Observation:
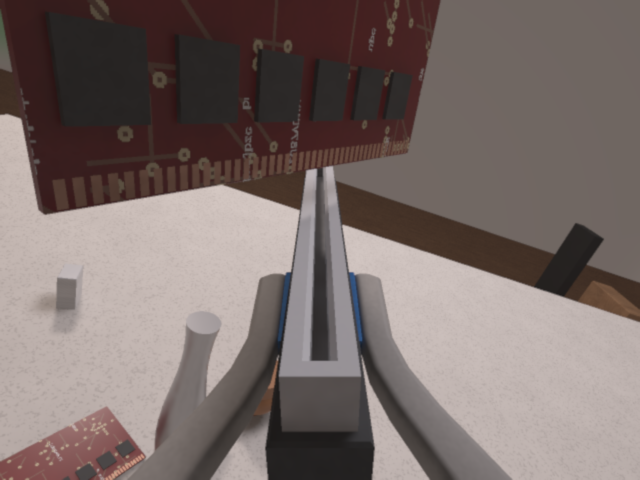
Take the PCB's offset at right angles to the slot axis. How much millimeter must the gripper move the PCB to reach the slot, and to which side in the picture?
3 mm to the right

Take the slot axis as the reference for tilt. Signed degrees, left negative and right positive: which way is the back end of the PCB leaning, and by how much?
+7°

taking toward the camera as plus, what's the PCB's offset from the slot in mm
-2 mm

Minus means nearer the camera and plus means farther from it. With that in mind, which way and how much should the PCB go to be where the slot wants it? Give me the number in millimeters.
-2 mm
